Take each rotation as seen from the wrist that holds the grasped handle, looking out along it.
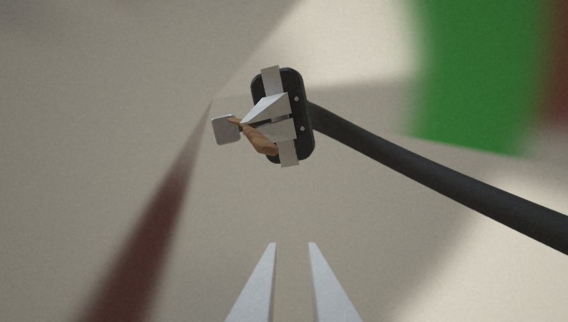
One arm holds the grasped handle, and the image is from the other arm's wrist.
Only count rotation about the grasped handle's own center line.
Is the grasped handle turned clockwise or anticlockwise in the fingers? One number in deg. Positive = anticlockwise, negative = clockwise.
26
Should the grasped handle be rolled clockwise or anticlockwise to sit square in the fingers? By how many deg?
26° clockwise
